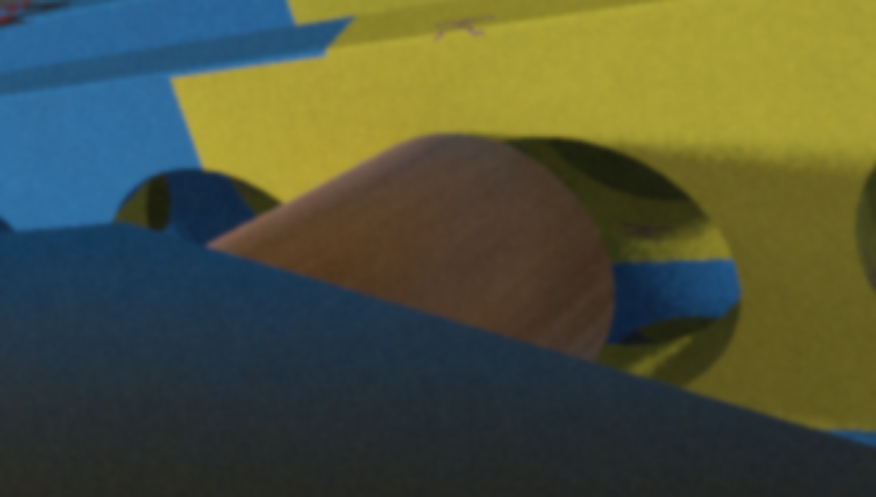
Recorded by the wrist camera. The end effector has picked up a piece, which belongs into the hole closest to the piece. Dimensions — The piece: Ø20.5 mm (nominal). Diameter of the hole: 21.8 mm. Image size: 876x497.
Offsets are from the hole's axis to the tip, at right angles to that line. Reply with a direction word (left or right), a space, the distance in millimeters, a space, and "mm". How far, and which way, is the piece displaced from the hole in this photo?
left 6.1 mm
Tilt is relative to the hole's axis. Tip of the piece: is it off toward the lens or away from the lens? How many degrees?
Away from the lens, 8°
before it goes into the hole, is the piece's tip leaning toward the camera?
no
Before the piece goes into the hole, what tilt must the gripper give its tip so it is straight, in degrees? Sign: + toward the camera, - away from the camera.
+8°
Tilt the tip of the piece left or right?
Left
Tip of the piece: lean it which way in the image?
Left
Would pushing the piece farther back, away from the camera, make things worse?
Yes
